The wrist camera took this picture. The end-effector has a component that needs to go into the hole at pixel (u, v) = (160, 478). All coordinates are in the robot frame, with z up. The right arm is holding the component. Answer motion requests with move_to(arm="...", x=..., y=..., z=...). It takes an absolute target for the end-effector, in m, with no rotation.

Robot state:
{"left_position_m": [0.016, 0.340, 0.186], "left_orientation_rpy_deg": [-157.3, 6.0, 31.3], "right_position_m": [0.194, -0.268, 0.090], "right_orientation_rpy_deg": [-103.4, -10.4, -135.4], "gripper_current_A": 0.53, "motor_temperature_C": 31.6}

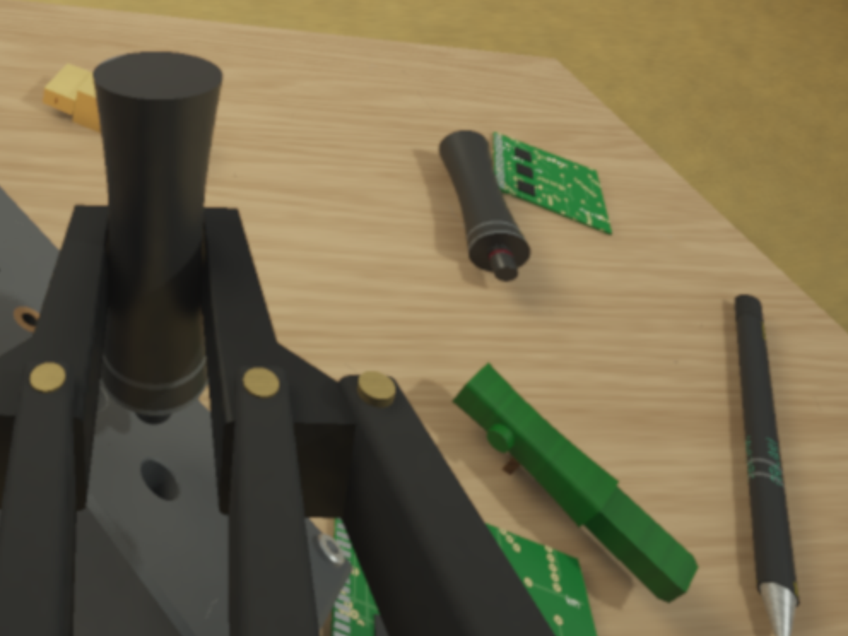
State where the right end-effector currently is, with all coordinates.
[0.194, -0.268, 0.090]

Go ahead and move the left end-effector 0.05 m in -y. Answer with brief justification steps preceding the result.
Now at [0.016, 0.340, 0.186]
Move by [0.000, -0.050, 0.000]
x: 0.016 + 0.000 = 0.016
y: 0.340 - 0.050 = 0.290
z: 0.186 + 0.000 = 0.186
So: move_to(arm="left", x=0.016, y=0.290, z=0.186)
